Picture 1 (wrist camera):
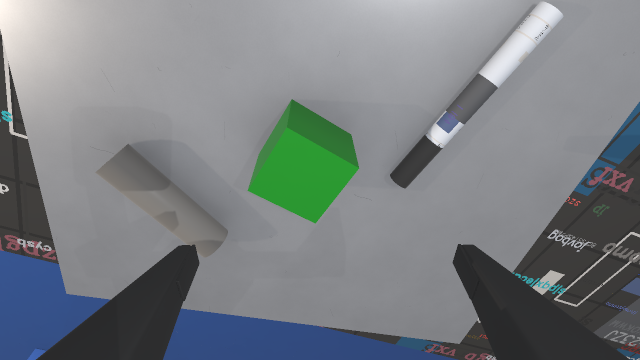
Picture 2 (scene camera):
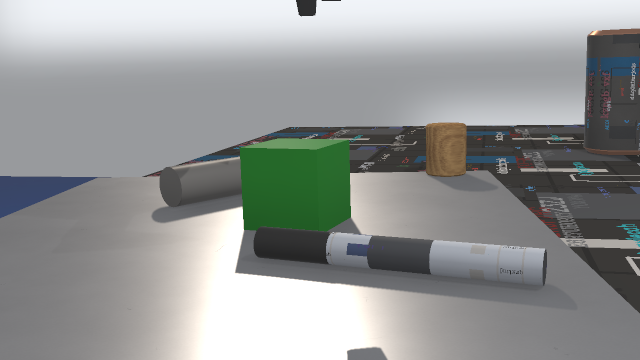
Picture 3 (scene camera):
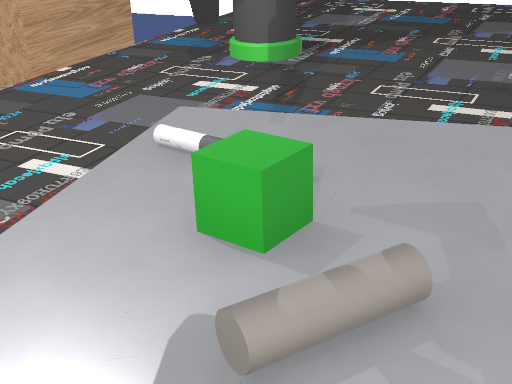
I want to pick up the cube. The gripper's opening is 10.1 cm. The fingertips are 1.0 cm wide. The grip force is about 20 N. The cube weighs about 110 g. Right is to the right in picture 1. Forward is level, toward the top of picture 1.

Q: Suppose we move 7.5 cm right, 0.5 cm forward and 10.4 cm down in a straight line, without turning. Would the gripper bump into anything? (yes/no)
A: yes
